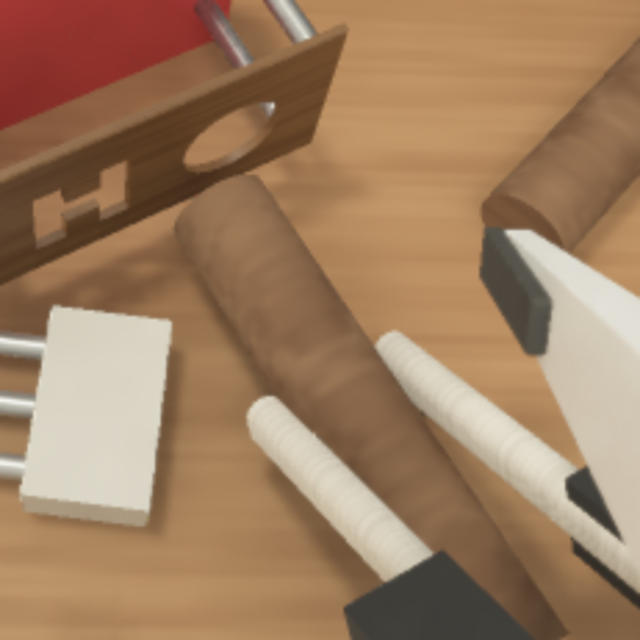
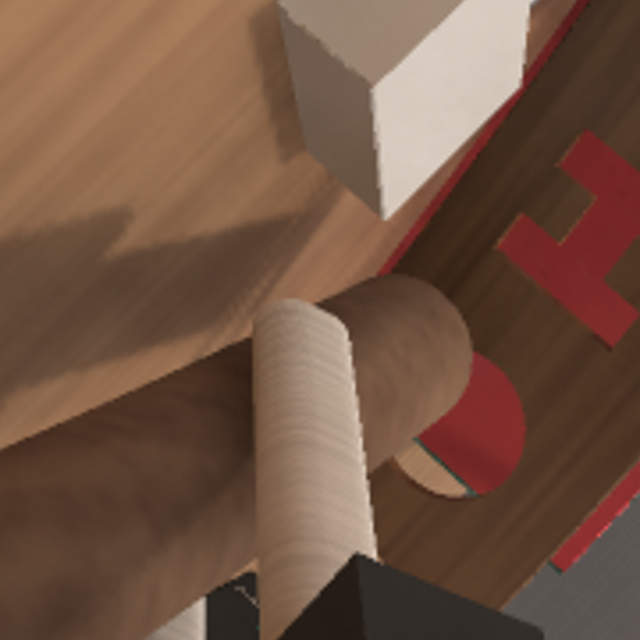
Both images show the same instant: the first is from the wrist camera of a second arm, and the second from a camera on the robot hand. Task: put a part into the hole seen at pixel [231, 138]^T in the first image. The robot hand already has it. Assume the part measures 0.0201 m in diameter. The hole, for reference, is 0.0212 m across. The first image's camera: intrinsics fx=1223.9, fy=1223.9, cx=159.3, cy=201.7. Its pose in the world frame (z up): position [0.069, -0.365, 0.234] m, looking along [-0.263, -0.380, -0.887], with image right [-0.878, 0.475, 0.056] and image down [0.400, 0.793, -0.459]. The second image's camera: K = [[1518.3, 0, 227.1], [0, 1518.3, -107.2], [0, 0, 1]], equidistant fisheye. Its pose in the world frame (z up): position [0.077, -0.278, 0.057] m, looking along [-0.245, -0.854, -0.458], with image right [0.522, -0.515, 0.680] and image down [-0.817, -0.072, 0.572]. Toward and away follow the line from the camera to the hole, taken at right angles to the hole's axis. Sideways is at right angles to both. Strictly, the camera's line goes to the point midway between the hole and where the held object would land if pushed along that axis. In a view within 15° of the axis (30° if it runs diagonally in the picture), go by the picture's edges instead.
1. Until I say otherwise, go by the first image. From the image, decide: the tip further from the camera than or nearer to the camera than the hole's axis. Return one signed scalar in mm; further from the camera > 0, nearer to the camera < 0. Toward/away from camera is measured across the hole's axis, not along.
7.1

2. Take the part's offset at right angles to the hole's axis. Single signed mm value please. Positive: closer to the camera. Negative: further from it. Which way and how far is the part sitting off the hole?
-7.1

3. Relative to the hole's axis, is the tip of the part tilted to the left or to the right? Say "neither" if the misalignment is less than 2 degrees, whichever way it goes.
neither

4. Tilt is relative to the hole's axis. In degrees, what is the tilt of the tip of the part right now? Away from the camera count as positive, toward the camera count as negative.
+4°

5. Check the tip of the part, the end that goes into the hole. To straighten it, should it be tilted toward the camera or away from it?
Toward the camera

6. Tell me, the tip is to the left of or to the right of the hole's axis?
left
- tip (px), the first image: [218, 207]
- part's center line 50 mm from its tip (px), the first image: [357, 421]
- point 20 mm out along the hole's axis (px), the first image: [284, 221]
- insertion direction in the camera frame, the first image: [-0.48, -0.79, 0.38]
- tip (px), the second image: [396, 351]
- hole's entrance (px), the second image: [448, 424]
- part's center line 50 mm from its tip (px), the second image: [204, 469]
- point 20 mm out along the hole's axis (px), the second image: [383, 463]
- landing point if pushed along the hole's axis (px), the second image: [422, 339]
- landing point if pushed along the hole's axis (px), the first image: [198, 175]

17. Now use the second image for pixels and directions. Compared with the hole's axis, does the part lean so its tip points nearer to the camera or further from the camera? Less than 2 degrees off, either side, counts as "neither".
neither

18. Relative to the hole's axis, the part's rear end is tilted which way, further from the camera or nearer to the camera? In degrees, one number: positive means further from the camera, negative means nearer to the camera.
-1

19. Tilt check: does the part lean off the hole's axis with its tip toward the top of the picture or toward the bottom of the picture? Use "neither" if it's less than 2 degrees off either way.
up

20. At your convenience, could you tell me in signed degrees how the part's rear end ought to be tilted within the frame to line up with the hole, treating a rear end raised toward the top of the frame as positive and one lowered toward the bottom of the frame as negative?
+3°
